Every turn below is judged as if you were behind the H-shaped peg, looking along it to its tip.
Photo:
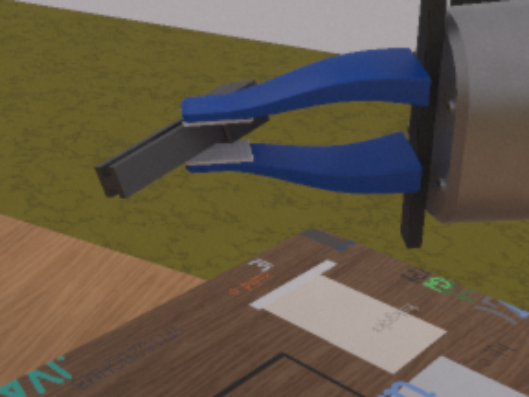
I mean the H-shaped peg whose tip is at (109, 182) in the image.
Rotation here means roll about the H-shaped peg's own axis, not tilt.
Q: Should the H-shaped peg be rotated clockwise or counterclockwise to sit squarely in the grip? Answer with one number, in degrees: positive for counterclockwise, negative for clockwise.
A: 22.7
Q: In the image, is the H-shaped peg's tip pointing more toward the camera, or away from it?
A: Toward
